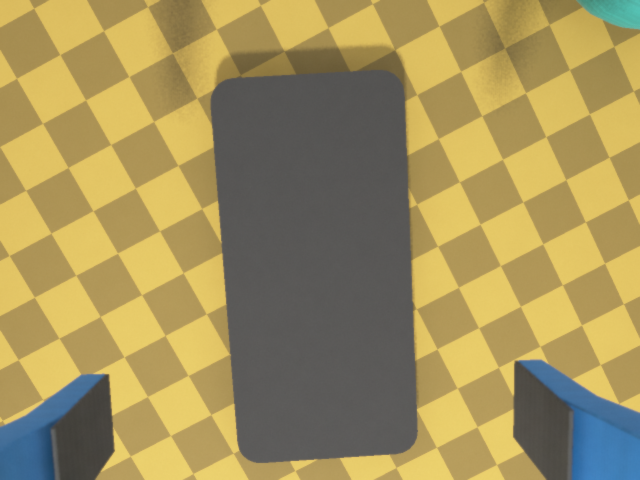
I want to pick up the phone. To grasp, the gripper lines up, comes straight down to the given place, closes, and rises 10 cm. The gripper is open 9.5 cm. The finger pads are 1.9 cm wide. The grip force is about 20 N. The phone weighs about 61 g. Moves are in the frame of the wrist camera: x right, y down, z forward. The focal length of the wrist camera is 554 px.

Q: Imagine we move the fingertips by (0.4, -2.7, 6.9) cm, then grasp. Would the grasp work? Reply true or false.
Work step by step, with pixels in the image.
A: Open fingertips: (196, 276) and (459, 268)
Their height above the table: 0.5 cm
Way in: clear.
The fingers overlap it by 0.3 cm from their tips.
Width at the pads: 6.6 cm
Once gripped, the pads press on it head-on.
Weight: about 61 g
Center of mass: (317, 272), 0.1 cm horizontally from the middle of where it's gripped
The pads can hold that.
Answer: true
